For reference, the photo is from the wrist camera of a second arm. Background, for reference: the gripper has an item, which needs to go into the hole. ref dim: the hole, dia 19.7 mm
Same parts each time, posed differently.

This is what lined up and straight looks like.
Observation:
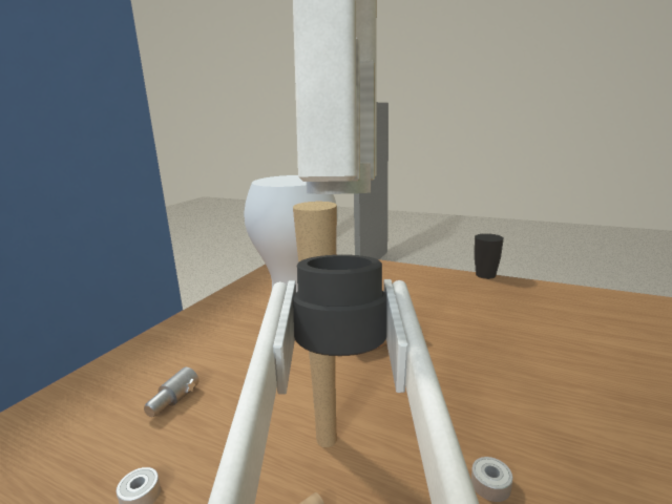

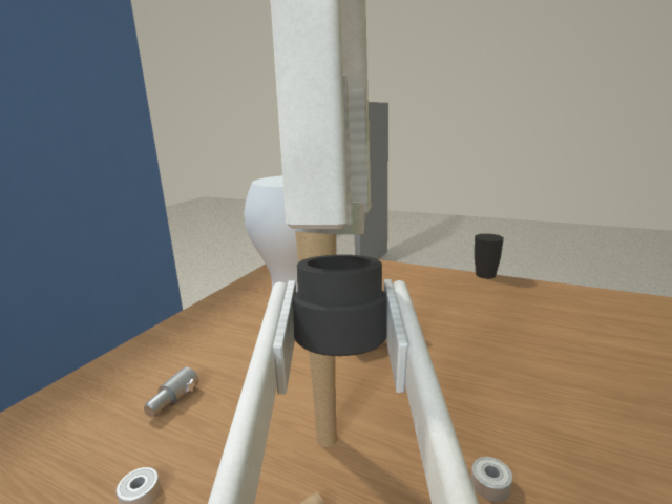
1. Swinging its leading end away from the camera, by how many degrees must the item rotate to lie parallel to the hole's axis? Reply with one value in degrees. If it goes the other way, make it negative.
4.2
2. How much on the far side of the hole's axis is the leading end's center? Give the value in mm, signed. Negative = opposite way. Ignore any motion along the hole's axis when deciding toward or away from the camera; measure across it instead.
-9.3
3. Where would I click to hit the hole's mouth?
[339, 262]
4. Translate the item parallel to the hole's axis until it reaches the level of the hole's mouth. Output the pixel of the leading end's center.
[330, 269]

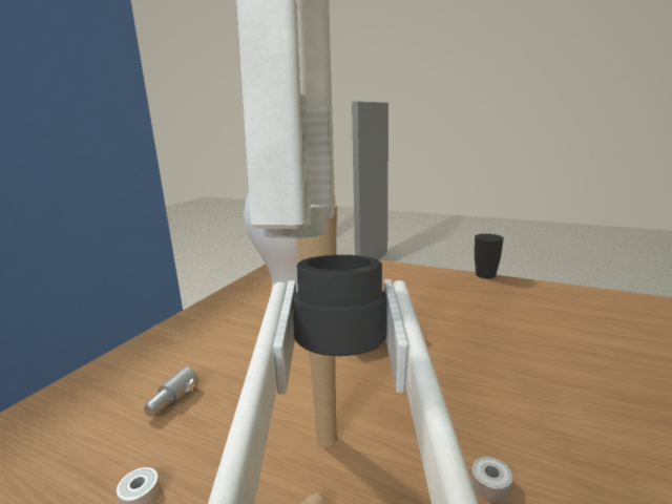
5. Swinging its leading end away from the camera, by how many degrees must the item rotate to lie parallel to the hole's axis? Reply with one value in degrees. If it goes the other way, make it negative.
0.4
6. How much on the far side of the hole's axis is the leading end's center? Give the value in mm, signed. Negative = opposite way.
3.3
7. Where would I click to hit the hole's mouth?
[339, 262]
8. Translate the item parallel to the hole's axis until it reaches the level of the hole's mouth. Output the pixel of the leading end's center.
[296, 261]

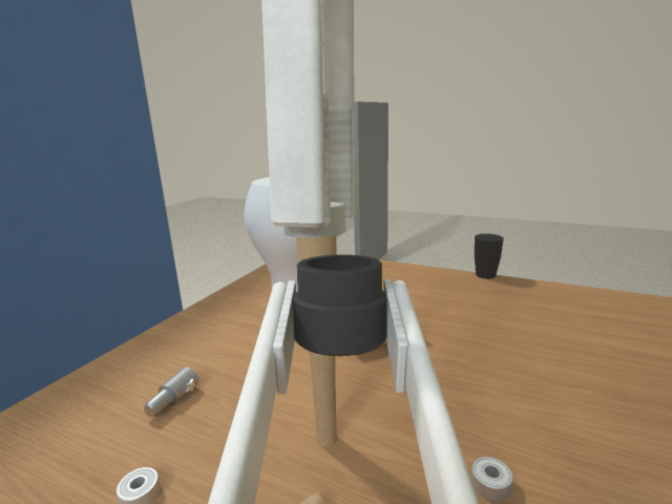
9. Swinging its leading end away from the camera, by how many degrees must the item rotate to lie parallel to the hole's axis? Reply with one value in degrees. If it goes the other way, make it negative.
-2.7
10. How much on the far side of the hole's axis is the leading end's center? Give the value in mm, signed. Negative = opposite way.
3.8
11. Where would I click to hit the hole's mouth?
[339, 262]
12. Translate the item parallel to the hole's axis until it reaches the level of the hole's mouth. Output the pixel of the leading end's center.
[315, 260]

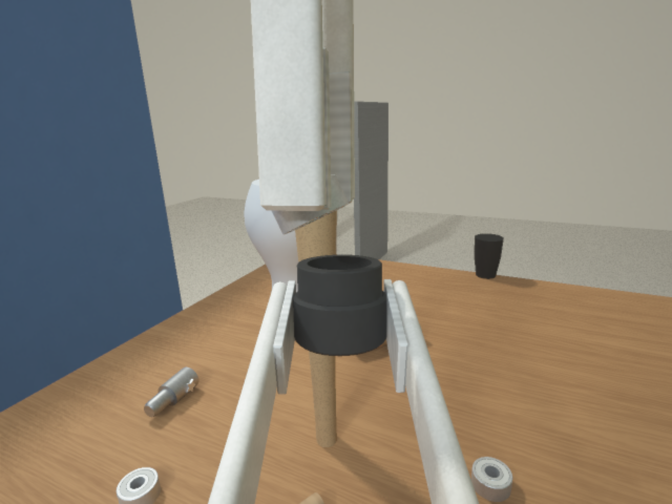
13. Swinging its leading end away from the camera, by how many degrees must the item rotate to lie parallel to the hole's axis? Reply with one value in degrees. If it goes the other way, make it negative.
7.2
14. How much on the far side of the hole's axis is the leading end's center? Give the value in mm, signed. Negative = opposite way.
-14.0
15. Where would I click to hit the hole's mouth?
[339, 262]
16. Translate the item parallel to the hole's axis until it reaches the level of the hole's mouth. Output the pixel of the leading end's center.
[317, 273]

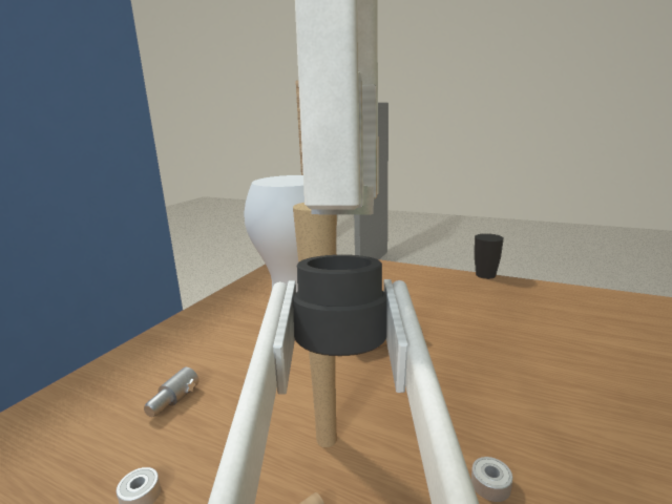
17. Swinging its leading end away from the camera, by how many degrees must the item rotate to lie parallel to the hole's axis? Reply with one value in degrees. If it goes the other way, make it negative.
3.7
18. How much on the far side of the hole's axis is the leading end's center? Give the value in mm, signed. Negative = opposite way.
3.6
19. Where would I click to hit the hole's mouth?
[339, 262]
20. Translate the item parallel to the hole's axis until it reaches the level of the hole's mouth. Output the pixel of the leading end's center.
[342, 260]

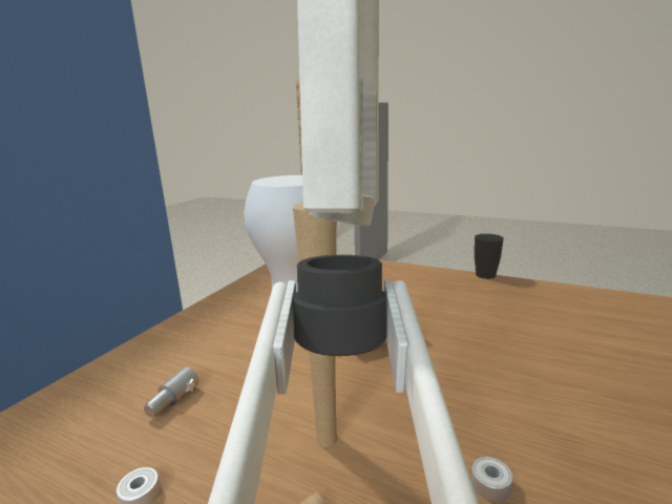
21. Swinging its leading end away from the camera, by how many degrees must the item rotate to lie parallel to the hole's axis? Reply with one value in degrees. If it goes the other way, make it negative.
0.1
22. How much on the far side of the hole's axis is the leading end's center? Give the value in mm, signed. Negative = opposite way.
2.4
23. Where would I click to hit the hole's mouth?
[339, 262]
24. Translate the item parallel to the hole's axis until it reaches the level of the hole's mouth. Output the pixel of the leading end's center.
[340, 260]

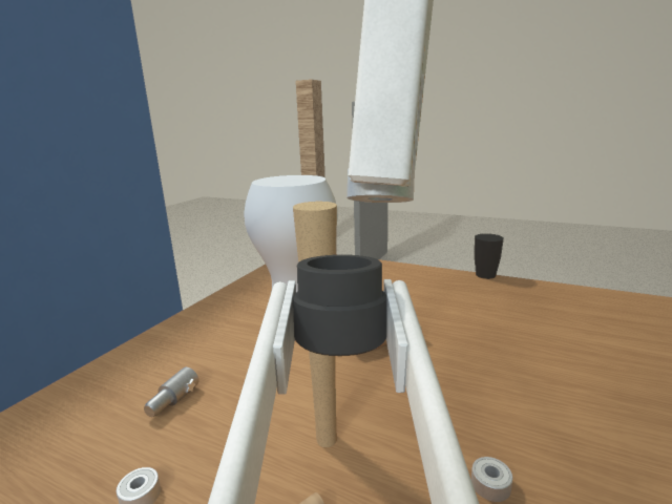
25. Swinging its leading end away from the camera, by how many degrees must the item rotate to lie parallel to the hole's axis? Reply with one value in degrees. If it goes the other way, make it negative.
9.7
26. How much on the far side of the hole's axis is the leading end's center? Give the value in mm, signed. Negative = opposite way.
-3.0
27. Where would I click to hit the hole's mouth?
[339, 262]
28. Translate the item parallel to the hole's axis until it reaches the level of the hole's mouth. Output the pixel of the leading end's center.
[379, 264]
